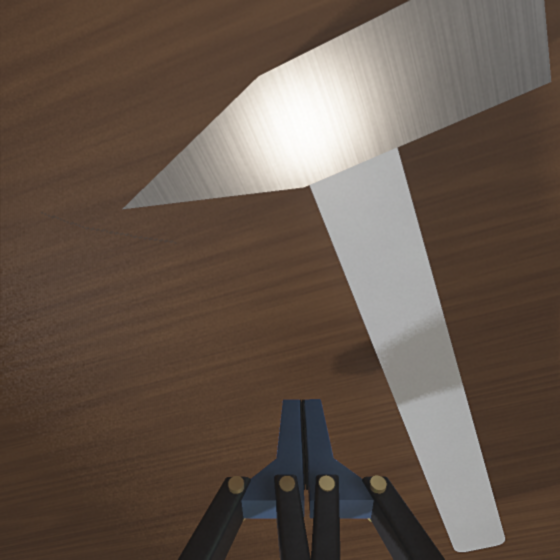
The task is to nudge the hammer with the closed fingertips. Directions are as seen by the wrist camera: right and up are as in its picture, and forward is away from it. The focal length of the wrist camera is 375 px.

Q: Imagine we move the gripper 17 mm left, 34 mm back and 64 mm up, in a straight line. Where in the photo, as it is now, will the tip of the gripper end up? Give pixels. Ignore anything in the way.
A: (251, 232)

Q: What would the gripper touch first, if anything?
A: Nothing

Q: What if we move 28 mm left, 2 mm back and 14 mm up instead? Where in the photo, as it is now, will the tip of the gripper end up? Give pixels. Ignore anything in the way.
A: (228, 373)

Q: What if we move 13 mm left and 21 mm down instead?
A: (269, 461)

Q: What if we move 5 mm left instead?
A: (289, 407)
